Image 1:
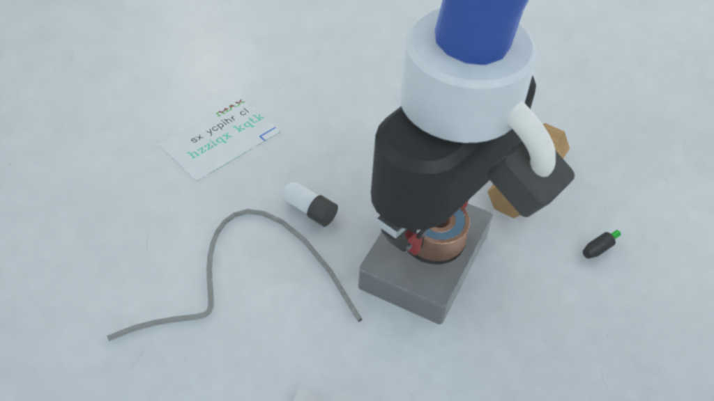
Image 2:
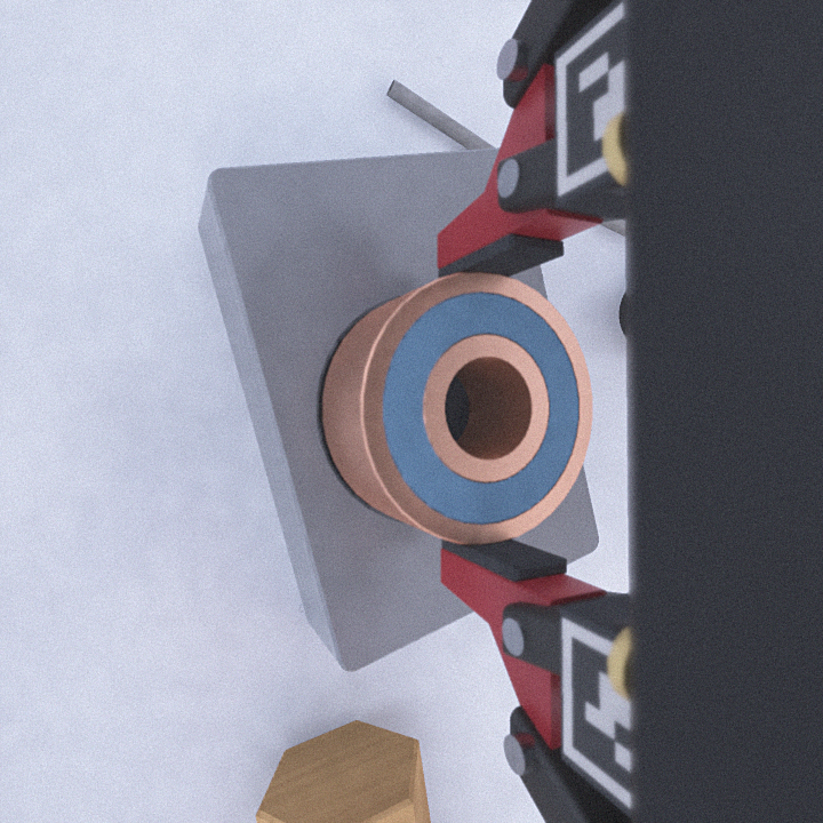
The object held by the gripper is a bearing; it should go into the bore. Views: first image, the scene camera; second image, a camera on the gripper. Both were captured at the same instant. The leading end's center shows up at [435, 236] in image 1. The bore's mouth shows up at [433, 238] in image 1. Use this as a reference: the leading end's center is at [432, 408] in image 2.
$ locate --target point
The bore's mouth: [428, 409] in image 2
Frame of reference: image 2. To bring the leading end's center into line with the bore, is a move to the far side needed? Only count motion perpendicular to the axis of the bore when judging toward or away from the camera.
Yes
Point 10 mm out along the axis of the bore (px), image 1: [435, 230]
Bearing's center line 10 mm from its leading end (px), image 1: [436, 227]
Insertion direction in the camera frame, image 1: [-0.04, 0.65, 0.76]
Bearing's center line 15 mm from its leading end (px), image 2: [473, 408]
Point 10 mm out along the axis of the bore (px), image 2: [453, 408]
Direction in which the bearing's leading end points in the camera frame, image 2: [-0.43, 0.00, 0.90]
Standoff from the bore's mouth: 3 mm
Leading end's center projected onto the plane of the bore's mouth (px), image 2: [424, 409]
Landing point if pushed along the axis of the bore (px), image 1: [434, 239]
